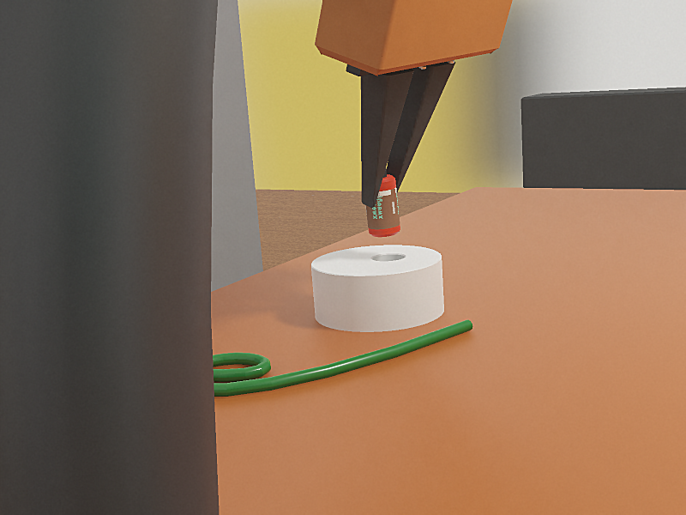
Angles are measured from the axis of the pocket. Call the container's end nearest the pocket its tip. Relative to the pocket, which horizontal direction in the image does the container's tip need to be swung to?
Left

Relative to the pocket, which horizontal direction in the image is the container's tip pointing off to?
Right

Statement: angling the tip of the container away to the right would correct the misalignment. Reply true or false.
false

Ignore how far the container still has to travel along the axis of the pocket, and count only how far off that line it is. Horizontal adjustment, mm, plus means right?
1 mm

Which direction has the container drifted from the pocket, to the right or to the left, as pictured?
It has drifted to the left.

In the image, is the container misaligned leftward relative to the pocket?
Yes
